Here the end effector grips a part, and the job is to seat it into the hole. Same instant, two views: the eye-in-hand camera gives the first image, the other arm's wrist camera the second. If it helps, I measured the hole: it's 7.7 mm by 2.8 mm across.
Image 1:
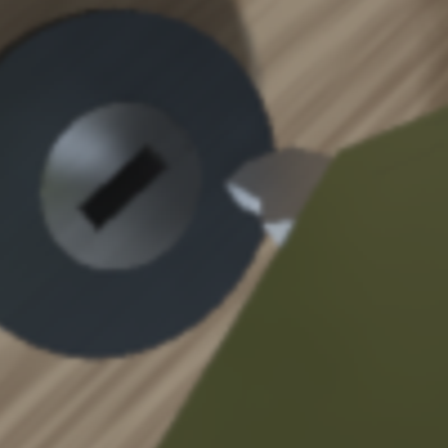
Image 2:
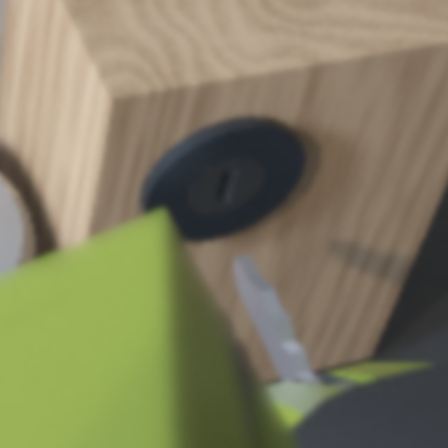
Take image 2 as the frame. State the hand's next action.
Shift the part 3.2 mm to the right and 3.2 mm nearer to the camera. Then slide it straight in.
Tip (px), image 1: [243, 184]
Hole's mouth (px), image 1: [124, 186]
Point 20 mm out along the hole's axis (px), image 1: [249, 231]
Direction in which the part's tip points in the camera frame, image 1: [-0.64, -0.10, 0.77]
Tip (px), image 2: [241, 260]
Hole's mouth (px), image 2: [226, 187]
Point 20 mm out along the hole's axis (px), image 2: [276, 283]
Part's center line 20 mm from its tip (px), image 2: [292, 361]
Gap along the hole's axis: 11.6 mm
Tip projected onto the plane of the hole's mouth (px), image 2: [213, 206]
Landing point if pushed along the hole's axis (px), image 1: [173, 162]
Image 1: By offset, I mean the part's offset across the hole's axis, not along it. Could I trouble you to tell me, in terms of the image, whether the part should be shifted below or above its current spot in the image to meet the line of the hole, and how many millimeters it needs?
Below, 3.0 mm
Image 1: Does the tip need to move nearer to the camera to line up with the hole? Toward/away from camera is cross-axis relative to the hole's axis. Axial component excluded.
Yes
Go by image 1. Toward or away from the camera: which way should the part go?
Toward the camera
